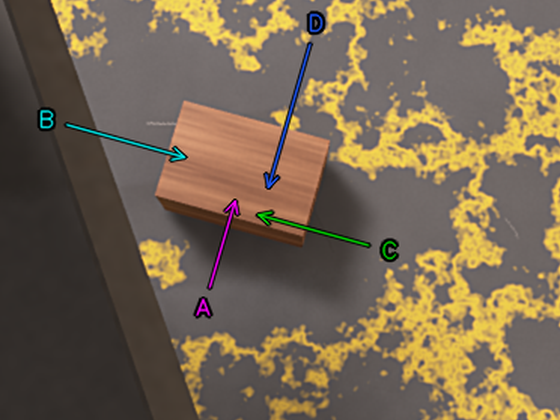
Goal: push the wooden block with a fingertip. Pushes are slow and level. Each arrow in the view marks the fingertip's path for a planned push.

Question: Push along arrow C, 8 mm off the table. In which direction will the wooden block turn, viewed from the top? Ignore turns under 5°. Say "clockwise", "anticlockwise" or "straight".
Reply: clockwise
